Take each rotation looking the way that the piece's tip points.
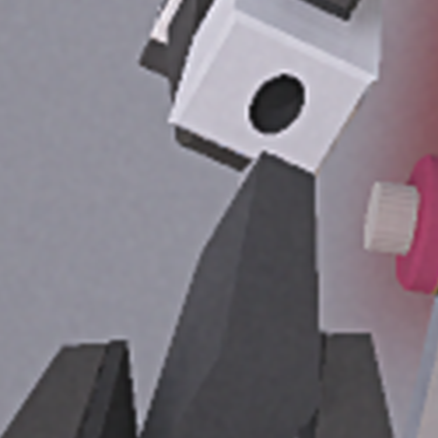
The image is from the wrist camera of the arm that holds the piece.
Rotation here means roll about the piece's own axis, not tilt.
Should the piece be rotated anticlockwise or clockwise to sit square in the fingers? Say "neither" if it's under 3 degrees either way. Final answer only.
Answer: Anticlockwise
